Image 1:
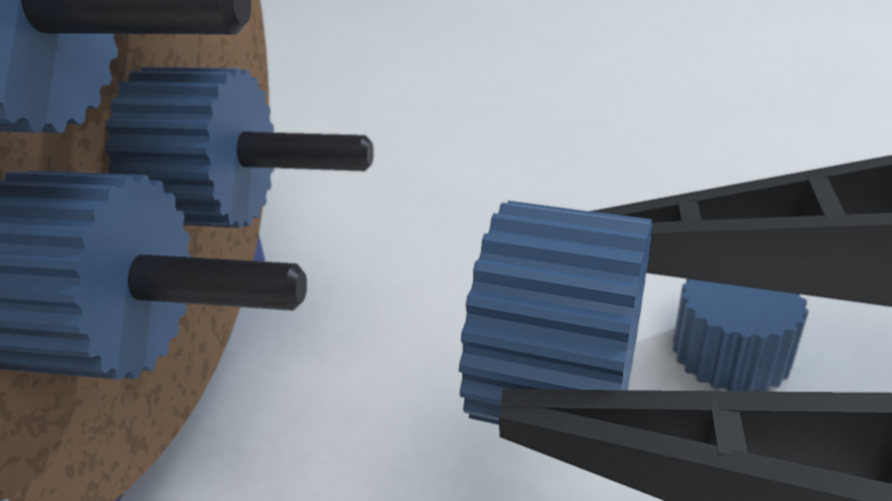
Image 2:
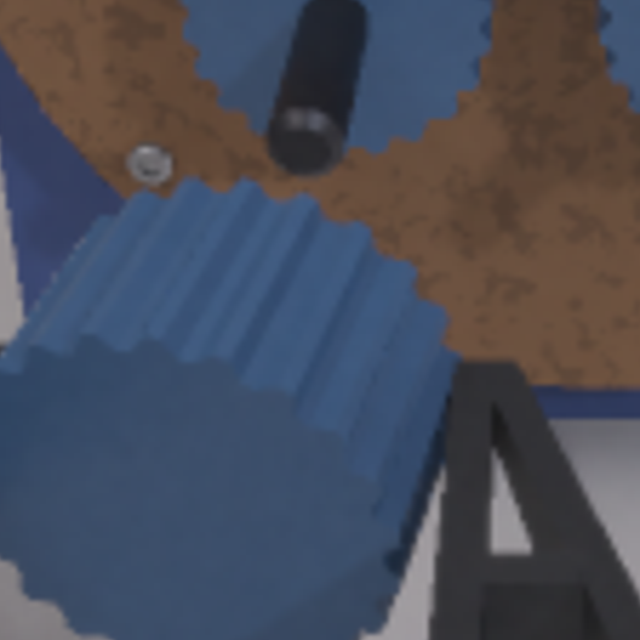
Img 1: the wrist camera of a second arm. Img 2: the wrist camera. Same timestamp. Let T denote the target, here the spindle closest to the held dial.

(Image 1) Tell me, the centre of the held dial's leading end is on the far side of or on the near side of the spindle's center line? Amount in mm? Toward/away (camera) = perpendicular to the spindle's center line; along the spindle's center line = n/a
Far side, 1.0 mm
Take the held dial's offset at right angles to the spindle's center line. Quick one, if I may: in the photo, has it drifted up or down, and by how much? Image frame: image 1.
Down, 1.5 mm
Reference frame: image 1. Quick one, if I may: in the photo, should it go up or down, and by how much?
Up, 1.5 mm
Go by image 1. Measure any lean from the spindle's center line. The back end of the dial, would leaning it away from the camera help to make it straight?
Yes
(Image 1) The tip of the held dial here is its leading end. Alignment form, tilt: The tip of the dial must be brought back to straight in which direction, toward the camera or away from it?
The tip must be brought back 7° toward the camera.
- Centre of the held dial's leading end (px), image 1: (492, 309)
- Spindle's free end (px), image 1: (301, 287)
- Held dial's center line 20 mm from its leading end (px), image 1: (621, 331)
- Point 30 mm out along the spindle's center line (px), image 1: (484, 299)
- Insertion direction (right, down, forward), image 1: [-0.99, -0.05, 0.16]
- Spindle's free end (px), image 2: (303, 150)
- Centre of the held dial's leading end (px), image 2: (257, 355)
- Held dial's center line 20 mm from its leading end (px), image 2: (179, 507)
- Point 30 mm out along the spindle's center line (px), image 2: (260, 329)
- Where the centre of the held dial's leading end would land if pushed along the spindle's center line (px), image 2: (302, 166)
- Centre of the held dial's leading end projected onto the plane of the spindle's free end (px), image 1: (303, 296)
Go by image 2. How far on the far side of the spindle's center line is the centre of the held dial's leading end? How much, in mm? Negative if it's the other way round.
1.8
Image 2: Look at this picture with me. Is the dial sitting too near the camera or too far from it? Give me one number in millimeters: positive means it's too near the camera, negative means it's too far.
-1.8 mm
